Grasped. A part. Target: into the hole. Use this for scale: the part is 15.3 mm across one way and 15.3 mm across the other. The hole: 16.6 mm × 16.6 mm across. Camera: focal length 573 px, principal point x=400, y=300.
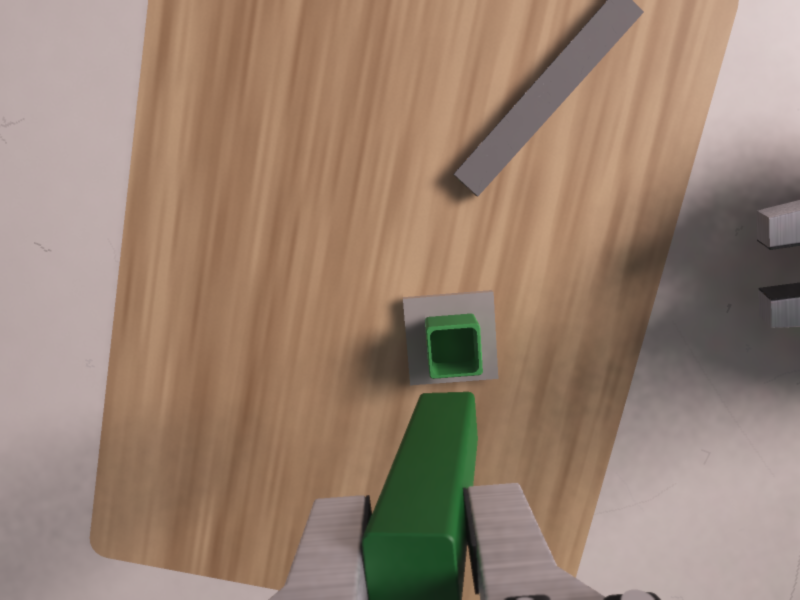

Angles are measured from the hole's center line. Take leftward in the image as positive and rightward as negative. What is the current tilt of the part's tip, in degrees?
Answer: -9°
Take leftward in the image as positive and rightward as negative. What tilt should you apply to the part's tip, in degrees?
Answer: 9°
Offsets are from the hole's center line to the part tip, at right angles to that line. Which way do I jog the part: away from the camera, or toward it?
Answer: toward
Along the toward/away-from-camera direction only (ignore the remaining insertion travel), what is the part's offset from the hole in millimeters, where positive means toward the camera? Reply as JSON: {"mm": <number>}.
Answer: {"mm": -4.7}
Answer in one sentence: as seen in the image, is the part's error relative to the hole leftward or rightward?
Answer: Its error is leftward.
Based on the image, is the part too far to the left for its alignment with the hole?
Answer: Yes
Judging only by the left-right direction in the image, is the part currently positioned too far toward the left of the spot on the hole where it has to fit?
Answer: Yes
